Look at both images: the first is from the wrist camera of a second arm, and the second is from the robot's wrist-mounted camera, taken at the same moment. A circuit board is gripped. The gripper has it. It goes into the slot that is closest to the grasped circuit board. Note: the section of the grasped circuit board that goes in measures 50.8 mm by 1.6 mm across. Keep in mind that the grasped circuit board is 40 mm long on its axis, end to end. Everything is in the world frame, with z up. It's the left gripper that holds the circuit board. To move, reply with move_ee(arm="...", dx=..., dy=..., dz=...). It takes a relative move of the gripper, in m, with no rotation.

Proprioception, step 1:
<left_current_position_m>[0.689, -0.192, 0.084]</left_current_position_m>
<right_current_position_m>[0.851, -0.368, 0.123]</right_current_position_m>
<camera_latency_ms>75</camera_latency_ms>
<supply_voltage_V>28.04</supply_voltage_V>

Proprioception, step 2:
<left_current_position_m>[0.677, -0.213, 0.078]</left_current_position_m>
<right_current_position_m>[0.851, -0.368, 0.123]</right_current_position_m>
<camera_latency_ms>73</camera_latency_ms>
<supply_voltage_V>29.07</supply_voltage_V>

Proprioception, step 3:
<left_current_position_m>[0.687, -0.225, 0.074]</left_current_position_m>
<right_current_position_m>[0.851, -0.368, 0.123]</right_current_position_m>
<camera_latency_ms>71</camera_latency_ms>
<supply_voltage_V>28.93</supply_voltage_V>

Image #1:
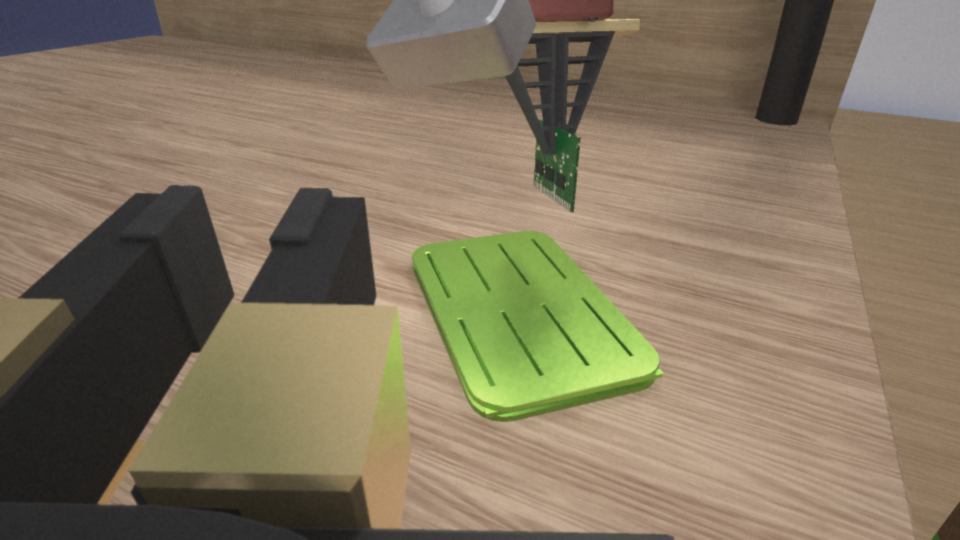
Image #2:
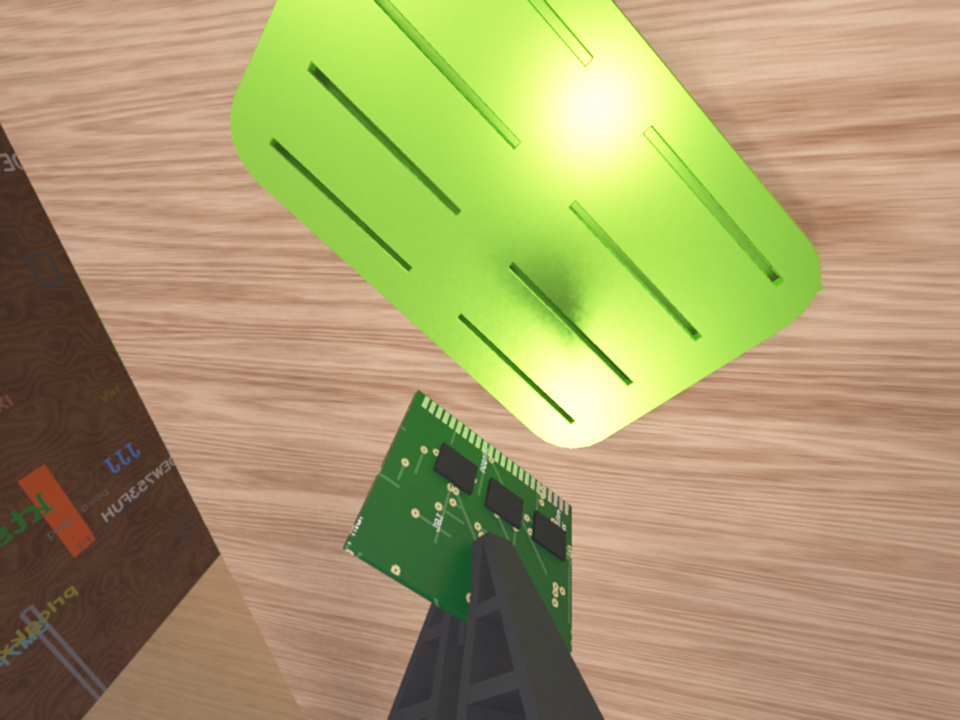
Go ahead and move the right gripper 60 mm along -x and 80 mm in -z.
move_ee(arm="right", dx=-0.060, dy=0.000, dz=-0.080)
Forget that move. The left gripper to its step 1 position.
move_ee(arm="left", dx=0.002, dy=0.033, dz=0.010)
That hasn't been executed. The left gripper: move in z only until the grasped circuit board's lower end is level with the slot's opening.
move_ee(arm="left", dx=0.000, dy=0.000, dz=-0.038)
